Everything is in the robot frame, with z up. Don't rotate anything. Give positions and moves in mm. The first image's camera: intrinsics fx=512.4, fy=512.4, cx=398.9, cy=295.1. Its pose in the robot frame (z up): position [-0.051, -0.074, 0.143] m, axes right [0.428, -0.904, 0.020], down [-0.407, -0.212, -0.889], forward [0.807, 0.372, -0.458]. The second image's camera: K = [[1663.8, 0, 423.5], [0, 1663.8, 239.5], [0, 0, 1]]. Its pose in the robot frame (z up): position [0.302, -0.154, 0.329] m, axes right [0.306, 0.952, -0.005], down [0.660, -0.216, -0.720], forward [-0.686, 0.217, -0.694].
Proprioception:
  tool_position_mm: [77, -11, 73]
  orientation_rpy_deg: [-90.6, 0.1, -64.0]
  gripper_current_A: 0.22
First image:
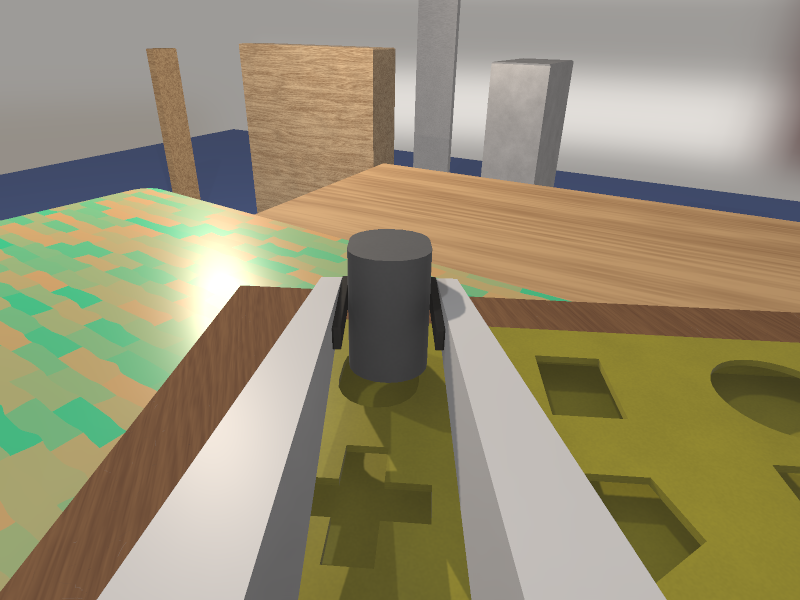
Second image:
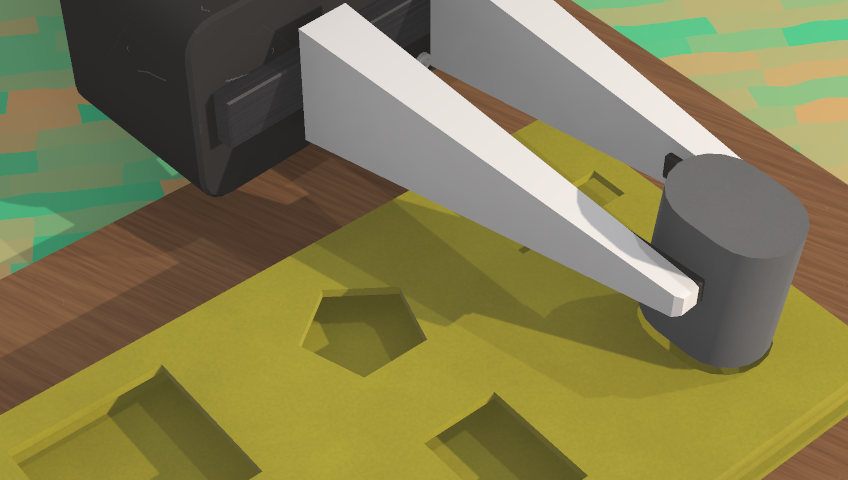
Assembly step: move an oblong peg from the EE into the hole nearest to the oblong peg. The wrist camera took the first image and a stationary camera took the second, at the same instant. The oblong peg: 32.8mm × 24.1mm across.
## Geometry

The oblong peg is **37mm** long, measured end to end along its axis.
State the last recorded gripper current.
0.22 A
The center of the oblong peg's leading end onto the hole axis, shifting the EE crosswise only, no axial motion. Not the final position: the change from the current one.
[-2, 2, 0]
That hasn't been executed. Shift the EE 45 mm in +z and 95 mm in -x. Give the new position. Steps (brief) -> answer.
Now at [77, -11, 73]
Move by [-95, 0, 45]
x: 77 - 95 = -18
y: -11 + 0 = -11
z: 73 + 45 = 118
Answer: [-18, -11, 118]
